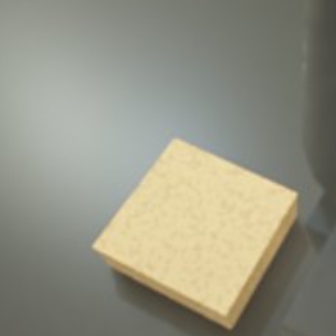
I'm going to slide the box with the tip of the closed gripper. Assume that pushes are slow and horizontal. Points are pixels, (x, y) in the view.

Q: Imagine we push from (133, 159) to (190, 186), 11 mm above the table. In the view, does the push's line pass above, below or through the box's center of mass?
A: Above it

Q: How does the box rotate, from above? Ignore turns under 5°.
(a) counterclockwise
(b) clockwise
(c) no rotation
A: b
